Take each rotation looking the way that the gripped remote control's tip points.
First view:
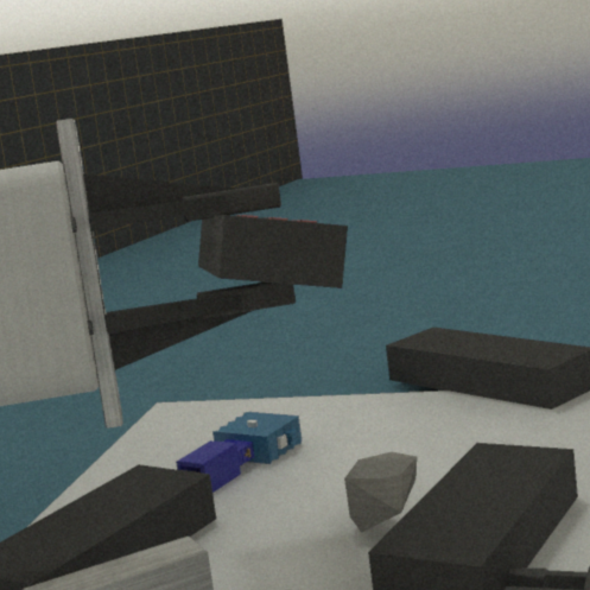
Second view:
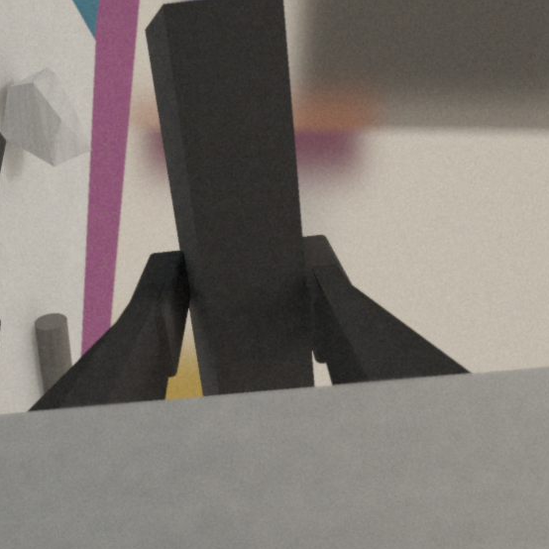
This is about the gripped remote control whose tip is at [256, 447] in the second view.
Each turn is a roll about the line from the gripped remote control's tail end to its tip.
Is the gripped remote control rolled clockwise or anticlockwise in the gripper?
anticlockwise
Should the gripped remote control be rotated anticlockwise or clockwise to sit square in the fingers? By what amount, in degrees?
clockwise, 14°
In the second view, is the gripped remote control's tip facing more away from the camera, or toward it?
away
